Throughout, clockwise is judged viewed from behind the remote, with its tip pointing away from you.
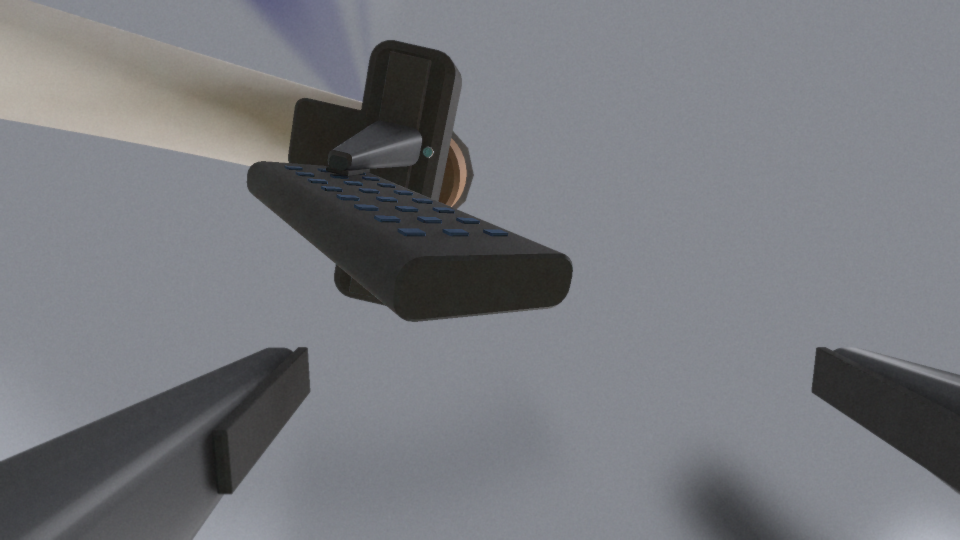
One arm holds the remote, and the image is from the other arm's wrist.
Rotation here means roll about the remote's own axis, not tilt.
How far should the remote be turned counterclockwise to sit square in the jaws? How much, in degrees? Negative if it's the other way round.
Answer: 5
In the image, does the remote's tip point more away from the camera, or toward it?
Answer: Toward
